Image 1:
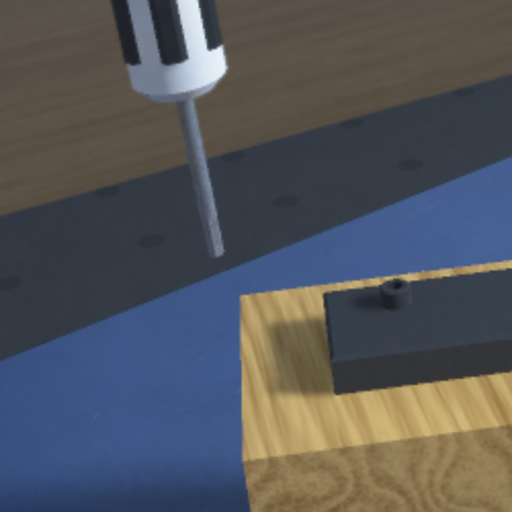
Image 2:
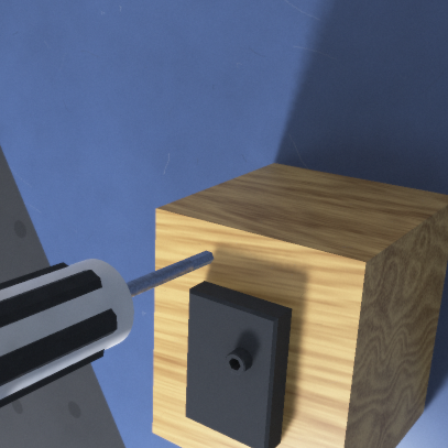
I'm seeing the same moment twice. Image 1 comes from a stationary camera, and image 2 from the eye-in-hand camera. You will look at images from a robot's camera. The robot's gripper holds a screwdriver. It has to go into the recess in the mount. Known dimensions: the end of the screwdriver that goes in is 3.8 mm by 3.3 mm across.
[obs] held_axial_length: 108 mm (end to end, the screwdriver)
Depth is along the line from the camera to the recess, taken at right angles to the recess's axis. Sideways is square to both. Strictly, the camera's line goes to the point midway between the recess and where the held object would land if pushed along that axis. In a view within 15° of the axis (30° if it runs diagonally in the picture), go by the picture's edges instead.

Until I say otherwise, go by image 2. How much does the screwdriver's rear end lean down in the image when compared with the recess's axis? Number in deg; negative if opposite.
-2
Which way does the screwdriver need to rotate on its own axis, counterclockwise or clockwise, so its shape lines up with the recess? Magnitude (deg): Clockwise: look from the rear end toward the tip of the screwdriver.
Unclear from this view: somewhere between 13° clockwise and 15° counterclockwise. A closer look or another angle would help.
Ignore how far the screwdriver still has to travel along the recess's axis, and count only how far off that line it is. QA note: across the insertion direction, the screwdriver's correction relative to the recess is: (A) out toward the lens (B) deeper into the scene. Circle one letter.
B
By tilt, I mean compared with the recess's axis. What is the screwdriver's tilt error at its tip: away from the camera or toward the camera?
The tip is off by 2° away from the camera.
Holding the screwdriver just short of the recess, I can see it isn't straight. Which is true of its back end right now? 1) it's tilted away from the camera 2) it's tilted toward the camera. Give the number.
2
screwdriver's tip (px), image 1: [216, 254]
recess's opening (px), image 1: [394, 285]
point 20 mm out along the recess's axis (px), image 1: [386, 209]
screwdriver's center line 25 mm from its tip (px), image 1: [196, 156]
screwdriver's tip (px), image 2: [208, 256]
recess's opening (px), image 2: [234, 364]
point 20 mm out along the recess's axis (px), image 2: [197, 391]
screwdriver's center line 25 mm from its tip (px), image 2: [152, 280]
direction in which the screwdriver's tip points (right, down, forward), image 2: [0.66, -0.20, 0.73]
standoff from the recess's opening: 14.8 mm
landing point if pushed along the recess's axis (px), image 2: [237, 242]
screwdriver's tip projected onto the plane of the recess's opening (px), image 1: [225, 310]
